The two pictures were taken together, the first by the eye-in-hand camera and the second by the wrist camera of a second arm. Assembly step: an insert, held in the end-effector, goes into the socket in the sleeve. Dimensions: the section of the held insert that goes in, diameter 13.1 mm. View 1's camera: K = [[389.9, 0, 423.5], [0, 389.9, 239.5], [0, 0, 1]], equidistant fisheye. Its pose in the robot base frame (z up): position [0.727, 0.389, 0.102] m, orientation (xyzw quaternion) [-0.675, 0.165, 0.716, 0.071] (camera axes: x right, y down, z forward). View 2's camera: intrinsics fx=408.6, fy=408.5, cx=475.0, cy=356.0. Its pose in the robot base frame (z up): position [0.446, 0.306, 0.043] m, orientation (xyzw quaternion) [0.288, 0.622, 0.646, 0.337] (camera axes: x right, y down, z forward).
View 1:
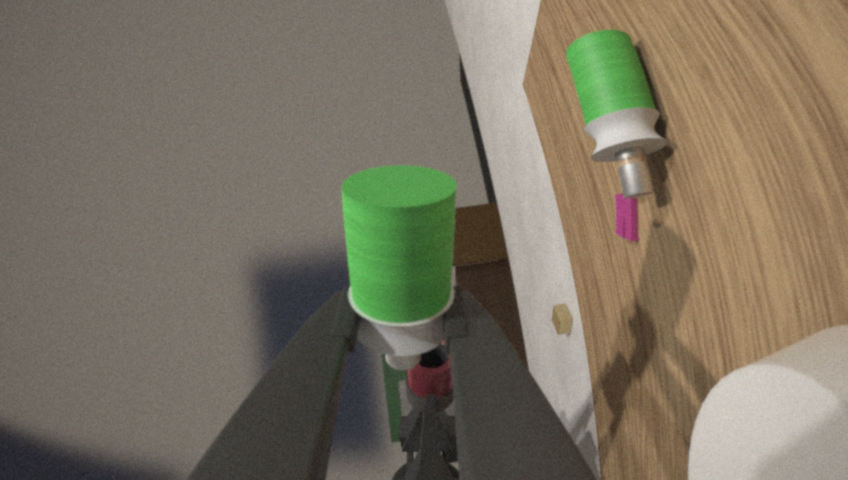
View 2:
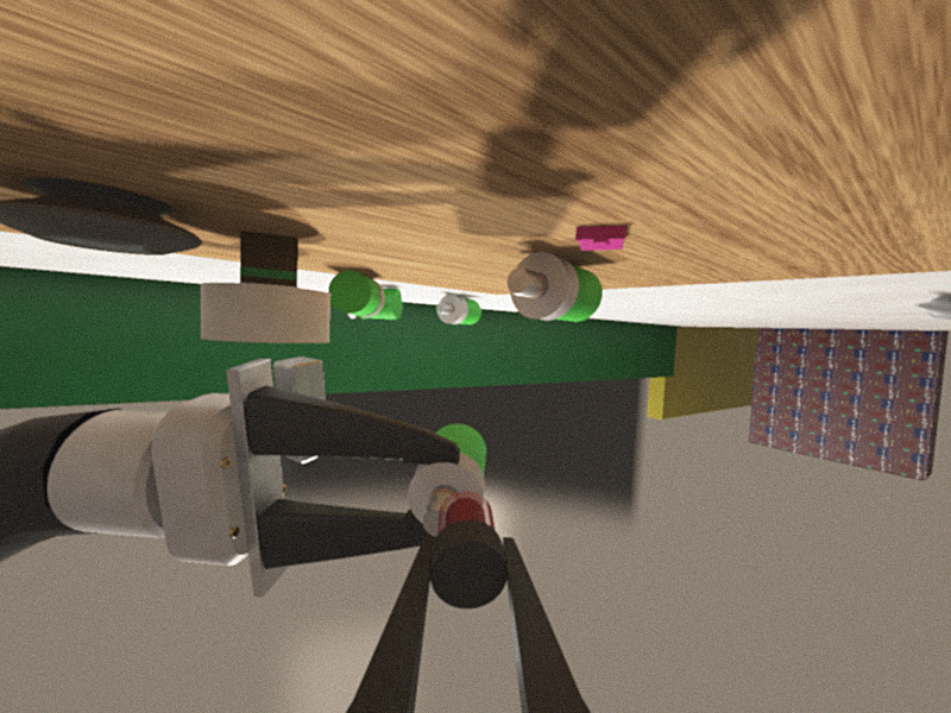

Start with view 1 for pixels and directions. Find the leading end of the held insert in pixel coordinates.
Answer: x=403, y=357
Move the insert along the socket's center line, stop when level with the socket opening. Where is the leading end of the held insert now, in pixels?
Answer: x=404, y=375
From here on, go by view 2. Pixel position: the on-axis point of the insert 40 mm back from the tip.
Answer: x=451, y=474
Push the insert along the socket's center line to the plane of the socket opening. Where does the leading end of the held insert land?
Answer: x=437, y=542
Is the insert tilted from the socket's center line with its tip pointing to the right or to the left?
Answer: left
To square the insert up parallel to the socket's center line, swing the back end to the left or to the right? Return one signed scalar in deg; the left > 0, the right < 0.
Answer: 8
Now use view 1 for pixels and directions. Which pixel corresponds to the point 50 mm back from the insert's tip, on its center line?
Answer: x=400, y=241
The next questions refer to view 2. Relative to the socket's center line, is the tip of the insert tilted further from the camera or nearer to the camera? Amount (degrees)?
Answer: further, 1°
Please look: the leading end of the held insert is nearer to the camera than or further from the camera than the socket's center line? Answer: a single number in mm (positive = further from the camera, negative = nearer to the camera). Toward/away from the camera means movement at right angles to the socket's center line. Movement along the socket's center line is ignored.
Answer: 10.9
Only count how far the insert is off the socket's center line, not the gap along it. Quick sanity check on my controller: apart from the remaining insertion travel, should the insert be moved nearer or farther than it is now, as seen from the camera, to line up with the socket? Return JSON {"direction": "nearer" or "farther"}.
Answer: {"direction": "nearer"}
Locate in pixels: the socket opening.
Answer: x=465, y=515
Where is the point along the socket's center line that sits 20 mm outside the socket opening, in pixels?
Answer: x=463, y=488
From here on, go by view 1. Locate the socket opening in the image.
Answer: x=431, y=354
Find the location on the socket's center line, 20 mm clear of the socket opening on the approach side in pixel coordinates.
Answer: x=432, y=323
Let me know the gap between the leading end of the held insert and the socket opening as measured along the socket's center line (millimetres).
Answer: 12.1 mm
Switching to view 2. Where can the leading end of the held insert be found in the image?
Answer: x=438, y=523
